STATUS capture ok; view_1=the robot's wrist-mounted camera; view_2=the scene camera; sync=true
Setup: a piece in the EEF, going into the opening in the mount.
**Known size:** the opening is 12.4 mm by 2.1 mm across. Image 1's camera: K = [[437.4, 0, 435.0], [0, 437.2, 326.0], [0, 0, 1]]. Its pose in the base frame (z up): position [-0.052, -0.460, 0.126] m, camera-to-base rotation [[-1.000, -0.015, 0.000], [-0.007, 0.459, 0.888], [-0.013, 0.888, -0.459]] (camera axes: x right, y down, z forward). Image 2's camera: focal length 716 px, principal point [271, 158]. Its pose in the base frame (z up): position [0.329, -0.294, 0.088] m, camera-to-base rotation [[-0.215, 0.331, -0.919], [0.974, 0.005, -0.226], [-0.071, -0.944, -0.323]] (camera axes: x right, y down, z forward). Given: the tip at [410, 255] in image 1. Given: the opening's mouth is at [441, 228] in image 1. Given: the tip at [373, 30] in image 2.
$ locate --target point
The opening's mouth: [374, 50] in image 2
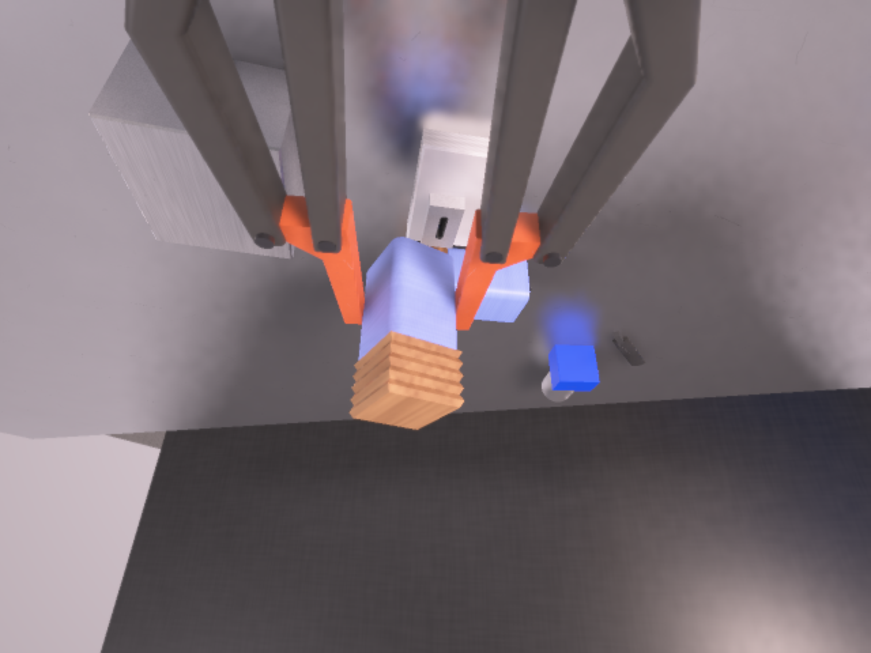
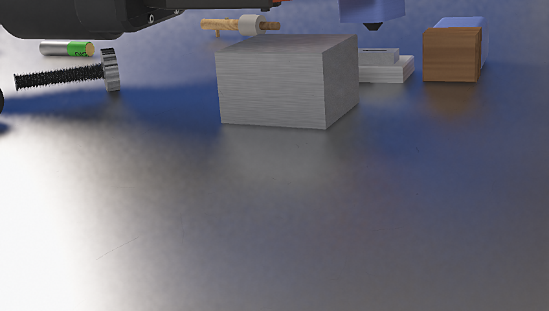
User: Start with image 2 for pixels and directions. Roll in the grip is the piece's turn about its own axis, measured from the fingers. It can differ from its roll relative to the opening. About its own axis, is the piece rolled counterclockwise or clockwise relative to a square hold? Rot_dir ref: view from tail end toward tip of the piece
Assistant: Clockwise

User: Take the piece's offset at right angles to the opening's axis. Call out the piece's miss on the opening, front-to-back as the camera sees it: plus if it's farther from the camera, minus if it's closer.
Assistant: -11.7 mm

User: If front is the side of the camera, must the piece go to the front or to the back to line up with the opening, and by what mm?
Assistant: To the back, 11.7 mm.

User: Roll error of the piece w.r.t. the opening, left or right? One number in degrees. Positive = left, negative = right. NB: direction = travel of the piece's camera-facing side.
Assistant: 22
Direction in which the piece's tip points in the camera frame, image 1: [0.00, -0.86, 0.51]
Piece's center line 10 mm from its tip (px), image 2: [371, 10]
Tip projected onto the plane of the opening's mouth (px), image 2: [373, 54]
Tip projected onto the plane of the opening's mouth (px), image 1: [411, 228]

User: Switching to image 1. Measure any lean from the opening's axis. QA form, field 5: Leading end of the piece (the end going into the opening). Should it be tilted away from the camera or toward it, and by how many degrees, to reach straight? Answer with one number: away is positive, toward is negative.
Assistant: -3°

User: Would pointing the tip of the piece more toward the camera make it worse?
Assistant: No
